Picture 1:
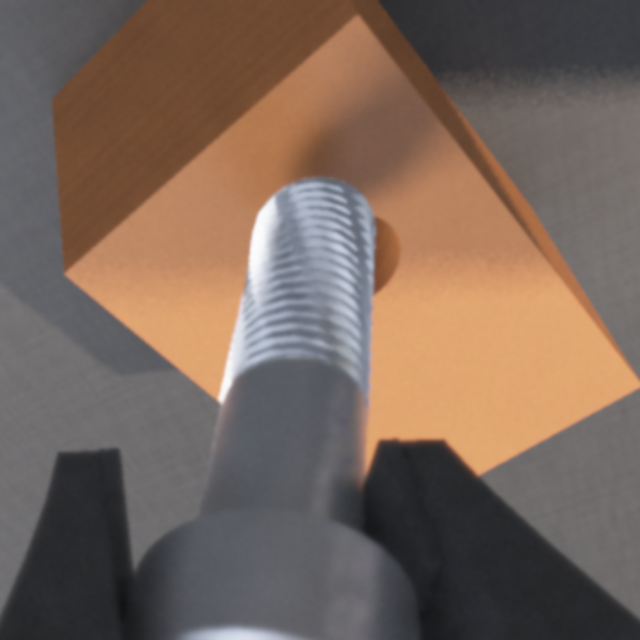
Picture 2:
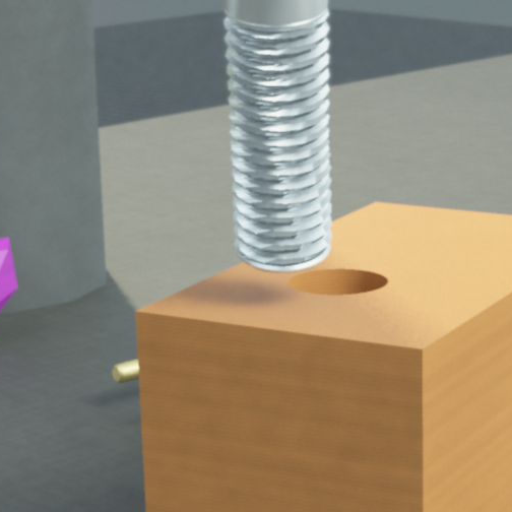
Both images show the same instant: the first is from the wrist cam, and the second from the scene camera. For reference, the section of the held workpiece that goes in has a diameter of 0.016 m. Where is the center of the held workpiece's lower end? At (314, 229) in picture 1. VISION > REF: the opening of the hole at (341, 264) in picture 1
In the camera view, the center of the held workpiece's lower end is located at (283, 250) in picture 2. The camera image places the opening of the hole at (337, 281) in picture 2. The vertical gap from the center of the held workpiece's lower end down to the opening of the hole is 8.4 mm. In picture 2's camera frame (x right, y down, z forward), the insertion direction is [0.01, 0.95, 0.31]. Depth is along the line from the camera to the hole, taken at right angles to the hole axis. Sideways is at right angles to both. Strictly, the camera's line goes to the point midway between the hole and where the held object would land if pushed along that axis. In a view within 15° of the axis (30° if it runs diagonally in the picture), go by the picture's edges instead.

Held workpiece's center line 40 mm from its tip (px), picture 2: (276, 21)
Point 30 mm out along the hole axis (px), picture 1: (391, 398)
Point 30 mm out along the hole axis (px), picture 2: (334, 106)
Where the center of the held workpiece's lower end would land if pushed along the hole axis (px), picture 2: (284, 299)

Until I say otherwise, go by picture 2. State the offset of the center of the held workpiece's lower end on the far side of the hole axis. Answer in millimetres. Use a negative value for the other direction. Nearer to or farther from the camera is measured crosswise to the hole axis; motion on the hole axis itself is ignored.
-11.1

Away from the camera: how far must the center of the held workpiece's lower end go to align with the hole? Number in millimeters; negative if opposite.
11.1
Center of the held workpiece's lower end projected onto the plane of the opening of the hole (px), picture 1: (302, 196)

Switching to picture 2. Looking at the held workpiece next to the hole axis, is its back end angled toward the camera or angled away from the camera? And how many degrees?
Toward, 16°

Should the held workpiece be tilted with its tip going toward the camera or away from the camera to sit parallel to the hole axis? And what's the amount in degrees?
Toward, 16°
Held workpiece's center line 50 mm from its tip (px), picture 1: (286, 460)
